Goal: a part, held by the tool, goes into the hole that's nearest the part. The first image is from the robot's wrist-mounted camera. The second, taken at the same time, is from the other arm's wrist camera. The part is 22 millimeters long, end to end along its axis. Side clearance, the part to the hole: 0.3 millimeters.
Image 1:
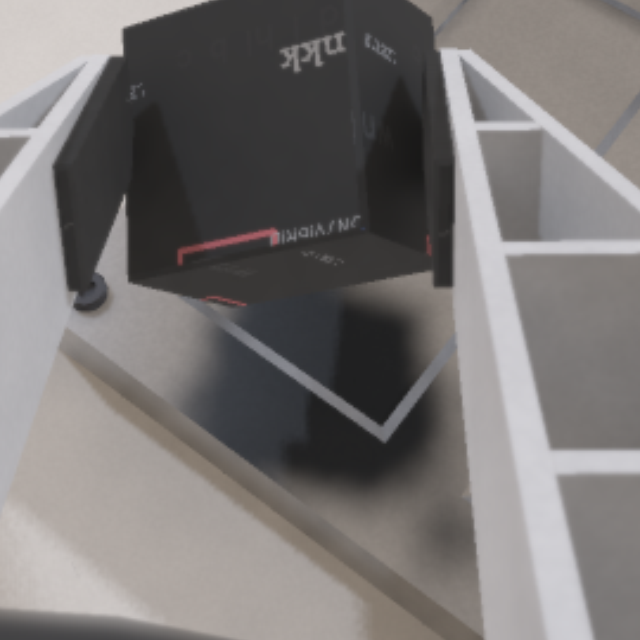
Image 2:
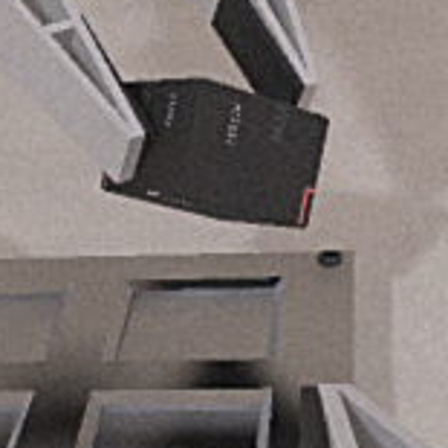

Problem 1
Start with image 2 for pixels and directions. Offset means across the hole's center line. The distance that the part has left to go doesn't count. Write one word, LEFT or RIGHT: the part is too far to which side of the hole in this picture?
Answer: RIGHT
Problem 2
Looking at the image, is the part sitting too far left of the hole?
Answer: No
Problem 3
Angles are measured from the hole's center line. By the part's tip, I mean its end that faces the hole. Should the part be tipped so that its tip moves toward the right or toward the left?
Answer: Its tip should move toward the right.
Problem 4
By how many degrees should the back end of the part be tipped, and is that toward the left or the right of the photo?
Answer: 16°, toward the left.
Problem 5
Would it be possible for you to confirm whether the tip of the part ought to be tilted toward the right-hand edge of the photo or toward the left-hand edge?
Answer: It ought to be tilted toward the right-hand edge.
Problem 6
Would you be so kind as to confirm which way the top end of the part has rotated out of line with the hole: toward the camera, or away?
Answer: Away
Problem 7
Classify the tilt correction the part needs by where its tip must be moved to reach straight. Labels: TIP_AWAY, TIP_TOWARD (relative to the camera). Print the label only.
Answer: TIP_AWAY
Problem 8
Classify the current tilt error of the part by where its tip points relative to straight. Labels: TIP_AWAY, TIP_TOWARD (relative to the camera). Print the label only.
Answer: TIP_TOWARD
